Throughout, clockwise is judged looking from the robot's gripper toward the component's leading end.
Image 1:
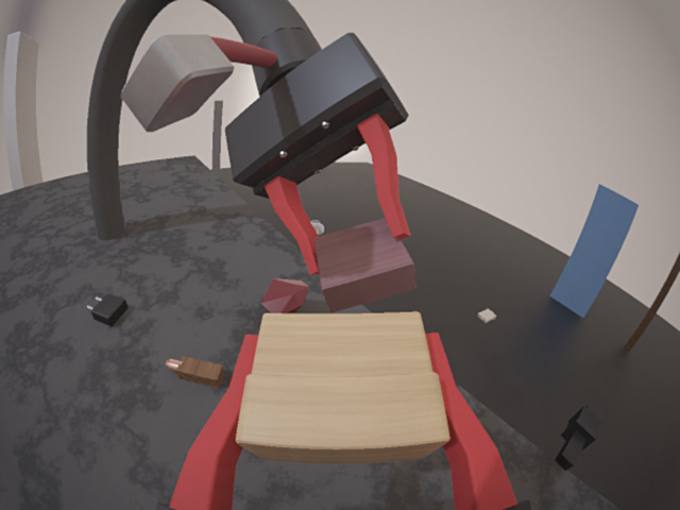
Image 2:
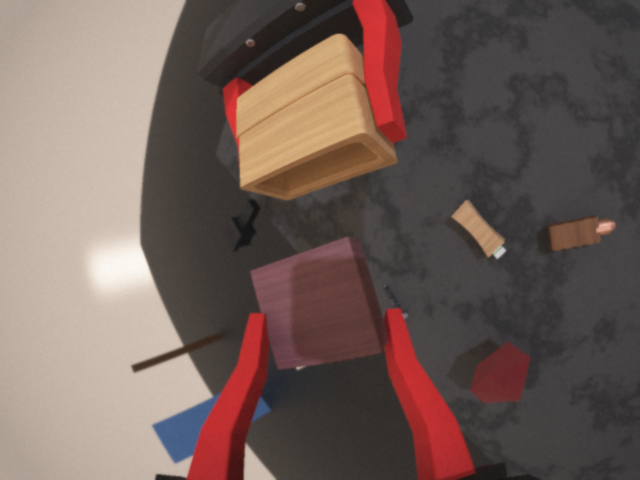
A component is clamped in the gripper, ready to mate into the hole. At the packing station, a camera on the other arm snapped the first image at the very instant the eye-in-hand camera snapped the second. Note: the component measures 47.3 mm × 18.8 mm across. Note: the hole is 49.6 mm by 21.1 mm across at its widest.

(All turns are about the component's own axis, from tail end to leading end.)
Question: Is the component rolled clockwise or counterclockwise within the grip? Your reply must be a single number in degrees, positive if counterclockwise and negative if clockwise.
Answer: 22
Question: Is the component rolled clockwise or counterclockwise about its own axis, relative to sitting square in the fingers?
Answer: Counterclockwise
